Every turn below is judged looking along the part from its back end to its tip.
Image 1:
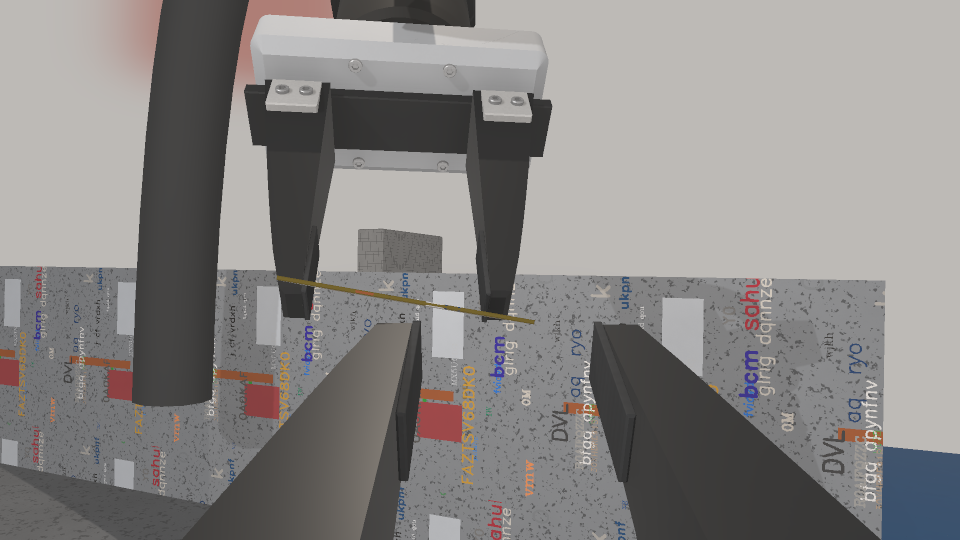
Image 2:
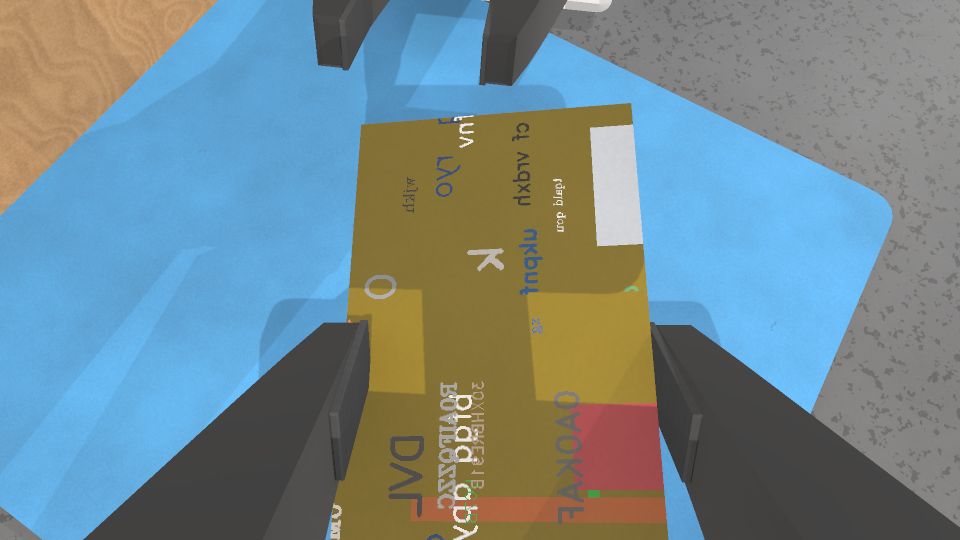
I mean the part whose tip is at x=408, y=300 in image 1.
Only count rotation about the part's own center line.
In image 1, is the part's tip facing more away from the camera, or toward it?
toward
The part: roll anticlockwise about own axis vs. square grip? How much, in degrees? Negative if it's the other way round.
9
